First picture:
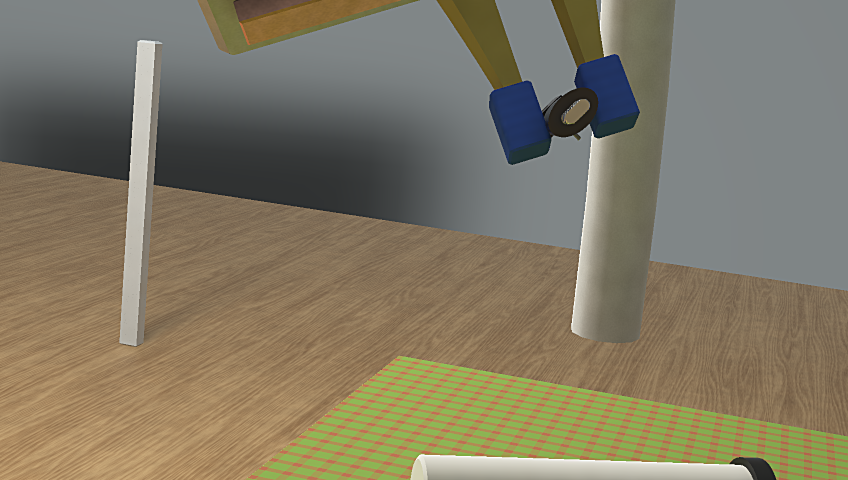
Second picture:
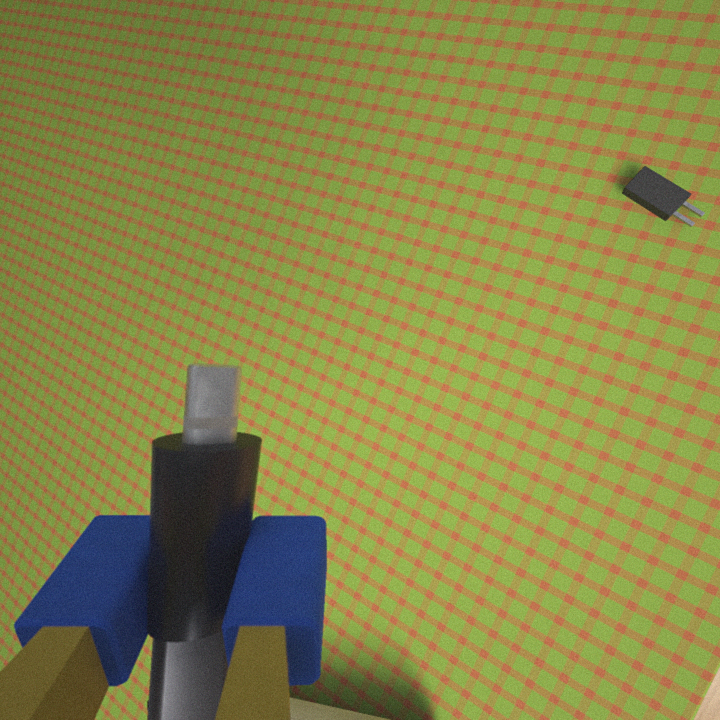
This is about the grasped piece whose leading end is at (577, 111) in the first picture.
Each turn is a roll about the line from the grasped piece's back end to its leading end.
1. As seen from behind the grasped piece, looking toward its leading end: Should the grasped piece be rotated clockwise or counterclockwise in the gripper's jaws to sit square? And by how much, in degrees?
28 deg counterclockwise
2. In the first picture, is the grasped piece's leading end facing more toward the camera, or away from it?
toward
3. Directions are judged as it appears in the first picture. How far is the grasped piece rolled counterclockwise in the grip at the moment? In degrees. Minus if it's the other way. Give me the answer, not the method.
+28
